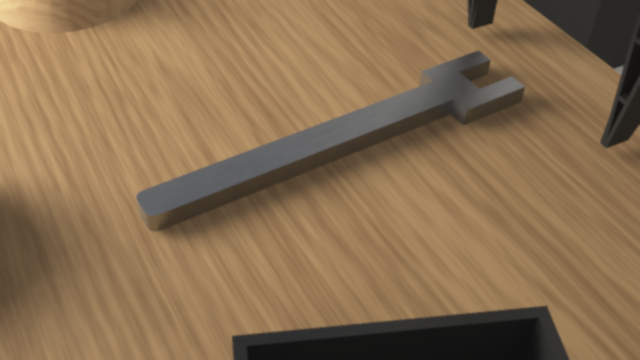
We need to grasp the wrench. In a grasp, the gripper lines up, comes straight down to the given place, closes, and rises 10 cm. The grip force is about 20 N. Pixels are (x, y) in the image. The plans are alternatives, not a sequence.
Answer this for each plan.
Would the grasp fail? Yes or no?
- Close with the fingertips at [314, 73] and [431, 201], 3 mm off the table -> No
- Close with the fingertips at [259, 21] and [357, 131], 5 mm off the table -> Yes
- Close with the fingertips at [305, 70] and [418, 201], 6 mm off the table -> No
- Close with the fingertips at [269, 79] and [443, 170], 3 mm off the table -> No
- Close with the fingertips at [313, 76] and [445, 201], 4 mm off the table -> No
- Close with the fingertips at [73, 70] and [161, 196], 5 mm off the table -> Yes
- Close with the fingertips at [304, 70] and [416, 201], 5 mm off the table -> No
